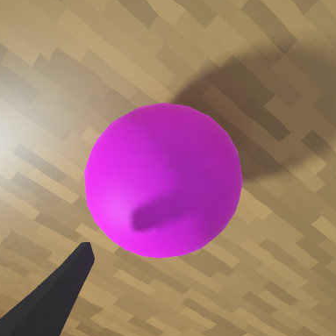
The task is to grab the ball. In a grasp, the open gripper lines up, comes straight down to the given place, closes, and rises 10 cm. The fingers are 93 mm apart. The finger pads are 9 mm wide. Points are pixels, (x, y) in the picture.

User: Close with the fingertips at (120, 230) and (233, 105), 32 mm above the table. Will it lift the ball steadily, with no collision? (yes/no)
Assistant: yes
